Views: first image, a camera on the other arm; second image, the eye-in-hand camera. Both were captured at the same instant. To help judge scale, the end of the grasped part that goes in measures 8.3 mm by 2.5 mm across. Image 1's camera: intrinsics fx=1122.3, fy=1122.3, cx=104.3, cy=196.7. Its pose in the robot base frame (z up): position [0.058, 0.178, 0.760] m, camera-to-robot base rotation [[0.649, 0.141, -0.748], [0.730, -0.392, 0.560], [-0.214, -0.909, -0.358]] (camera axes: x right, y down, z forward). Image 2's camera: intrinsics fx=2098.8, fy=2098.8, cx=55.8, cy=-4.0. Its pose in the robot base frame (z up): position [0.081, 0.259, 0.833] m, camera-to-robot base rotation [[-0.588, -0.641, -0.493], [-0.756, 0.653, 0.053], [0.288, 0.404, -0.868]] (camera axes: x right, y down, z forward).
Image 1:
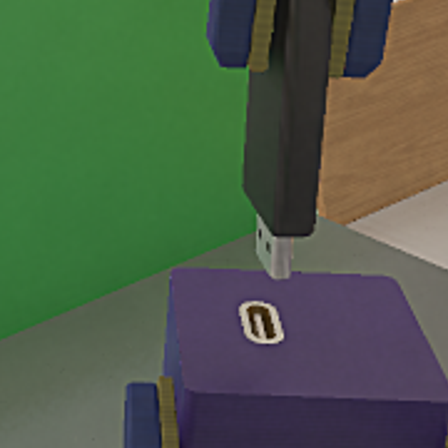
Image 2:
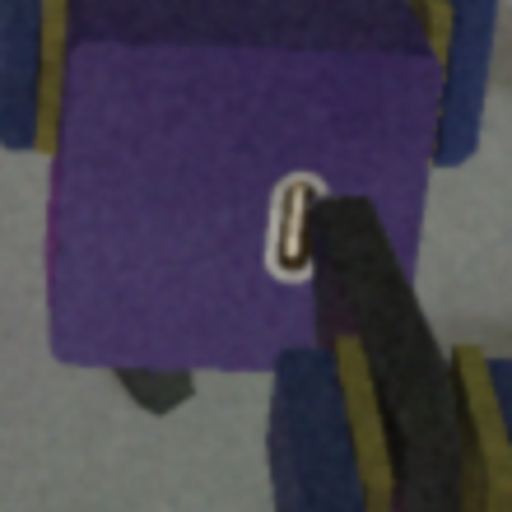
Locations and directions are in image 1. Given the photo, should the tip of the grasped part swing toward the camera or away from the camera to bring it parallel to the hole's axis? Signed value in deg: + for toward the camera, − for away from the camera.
1
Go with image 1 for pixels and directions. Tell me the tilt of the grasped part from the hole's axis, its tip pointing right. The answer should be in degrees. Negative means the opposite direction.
2
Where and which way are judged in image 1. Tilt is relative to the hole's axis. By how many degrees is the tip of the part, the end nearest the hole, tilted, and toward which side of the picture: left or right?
2° to the right
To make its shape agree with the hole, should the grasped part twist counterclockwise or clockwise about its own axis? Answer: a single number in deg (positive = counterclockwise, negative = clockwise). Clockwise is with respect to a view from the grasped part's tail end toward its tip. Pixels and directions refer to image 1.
-8
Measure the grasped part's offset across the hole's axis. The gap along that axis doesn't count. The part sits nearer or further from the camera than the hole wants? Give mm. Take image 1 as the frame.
Nearer, 4.9 mm.
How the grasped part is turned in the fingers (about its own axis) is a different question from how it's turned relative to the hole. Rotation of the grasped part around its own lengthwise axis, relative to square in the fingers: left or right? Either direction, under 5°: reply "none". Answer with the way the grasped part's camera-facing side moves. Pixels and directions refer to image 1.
right
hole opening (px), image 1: [261, 322]
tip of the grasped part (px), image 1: [272, 264]
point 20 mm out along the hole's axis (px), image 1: [277, 177]
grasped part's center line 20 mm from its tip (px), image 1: [284, 106]
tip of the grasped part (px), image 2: [325, 236]
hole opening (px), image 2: [296, 227]
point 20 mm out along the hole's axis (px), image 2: [333, 350]
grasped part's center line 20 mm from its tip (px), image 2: [379, 369]
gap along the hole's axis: 10.7 mm
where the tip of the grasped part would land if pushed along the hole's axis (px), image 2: [306, 176]
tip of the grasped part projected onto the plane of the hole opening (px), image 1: [263, 342]
